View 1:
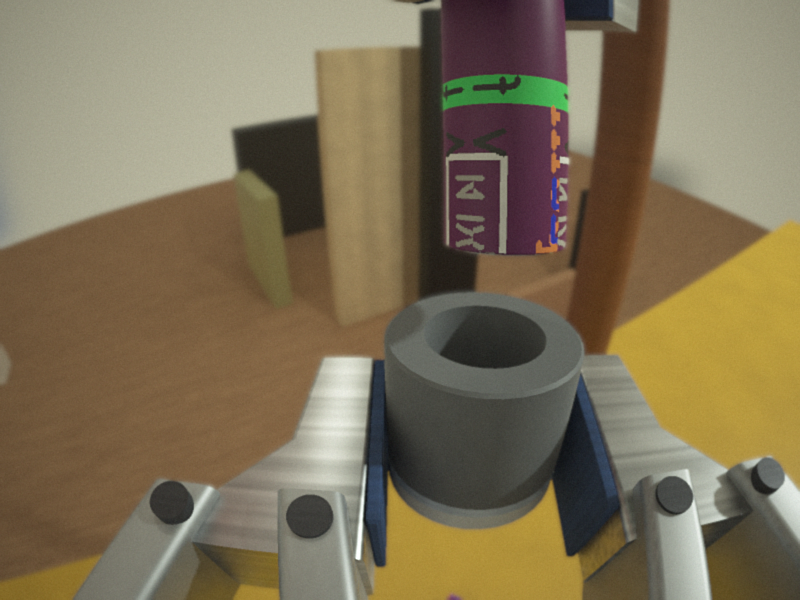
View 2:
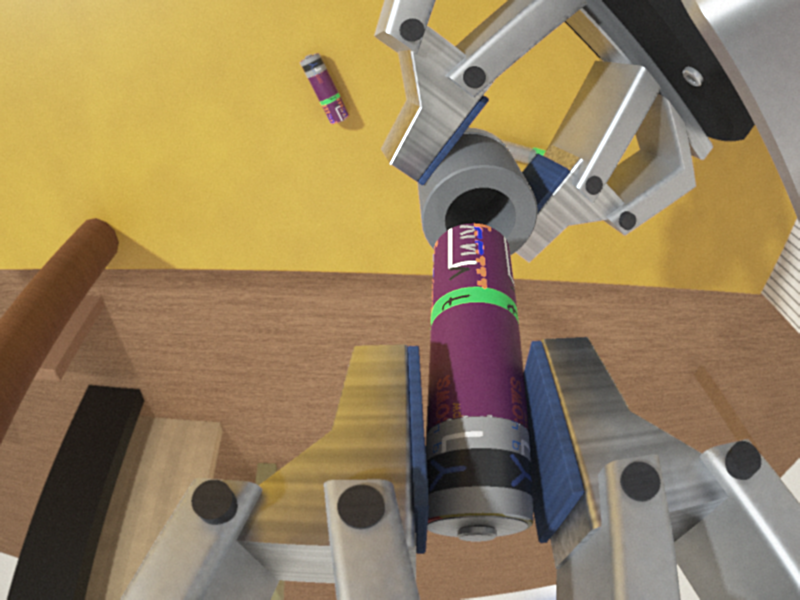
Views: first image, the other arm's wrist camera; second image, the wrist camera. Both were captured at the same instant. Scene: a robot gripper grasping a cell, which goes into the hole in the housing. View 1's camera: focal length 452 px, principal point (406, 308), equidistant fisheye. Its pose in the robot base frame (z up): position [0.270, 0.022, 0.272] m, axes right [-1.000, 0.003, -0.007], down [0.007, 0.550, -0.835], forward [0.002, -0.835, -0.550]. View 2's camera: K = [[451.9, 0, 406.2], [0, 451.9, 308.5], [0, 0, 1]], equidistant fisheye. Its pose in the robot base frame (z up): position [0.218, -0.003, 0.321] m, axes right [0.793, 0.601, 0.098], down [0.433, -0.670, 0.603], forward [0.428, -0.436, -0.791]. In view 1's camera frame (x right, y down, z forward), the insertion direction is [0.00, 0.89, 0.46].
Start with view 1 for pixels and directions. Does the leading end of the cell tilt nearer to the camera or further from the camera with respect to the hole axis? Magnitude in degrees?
Nearer, 9.5°
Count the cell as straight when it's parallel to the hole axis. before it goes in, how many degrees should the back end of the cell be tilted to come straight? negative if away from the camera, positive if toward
+9.5°
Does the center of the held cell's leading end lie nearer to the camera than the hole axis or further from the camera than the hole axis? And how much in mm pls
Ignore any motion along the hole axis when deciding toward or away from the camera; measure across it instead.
Further, 3 mm
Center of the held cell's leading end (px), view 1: (504, 246)
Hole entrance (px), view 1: (485, 333)
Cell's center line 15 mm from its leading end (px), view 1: (505, 117)
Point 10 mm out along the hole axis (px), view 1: (492, 255)
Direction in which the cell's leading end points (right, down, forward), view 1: [0.02, 0.96, 0.29]
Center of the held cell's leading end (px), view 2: (471, 251)
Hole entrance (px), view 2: (480, 219)
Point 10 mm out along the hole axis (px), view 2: (489, 247)
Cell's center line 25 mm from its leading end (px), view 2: (476, 364)
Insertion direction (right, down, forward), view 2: [-0.03, -0.67, 0.74]
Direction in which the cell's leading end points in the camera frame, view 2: [0.07, -0.77, 0.63]
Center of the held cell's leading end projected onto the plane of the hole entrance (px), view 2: (464, 223)
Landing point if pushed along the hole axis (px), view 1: (497, 322)
